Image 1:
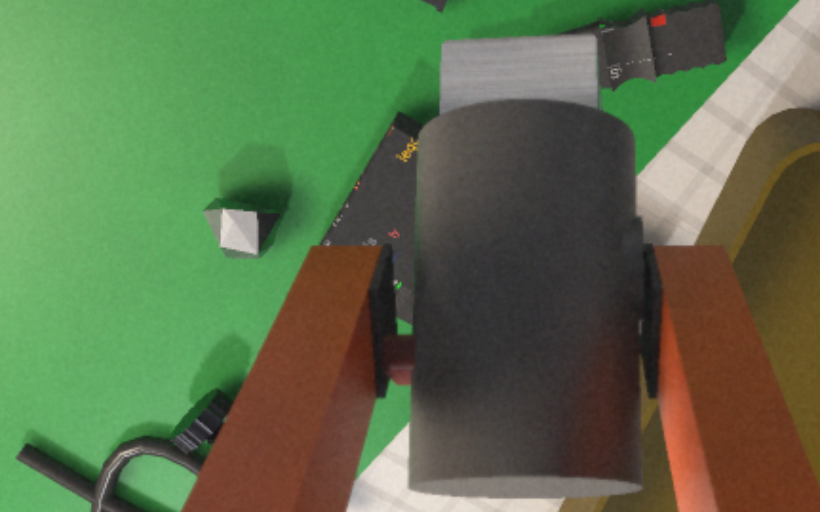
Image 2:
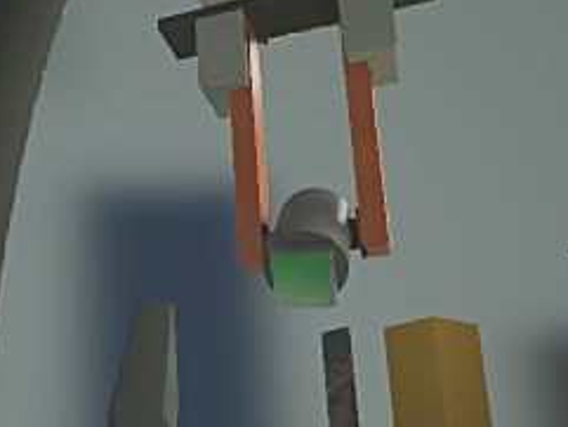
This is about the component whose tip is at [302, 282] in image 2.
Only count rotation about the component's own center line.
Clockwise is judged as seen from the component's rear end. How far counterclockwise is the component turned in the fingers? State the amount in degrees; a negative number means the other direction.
5

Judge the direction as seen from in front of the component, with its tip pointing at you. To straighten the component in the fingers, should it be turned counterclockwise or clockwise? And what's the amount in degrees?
Counterclockwise, 5°

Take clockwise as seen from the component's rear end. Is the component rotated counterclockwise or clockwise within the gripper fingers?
Counterclockwise

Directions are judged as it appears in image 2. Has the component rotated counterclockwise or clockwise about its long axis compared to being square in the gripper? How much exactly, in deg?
Clockwise, 5°
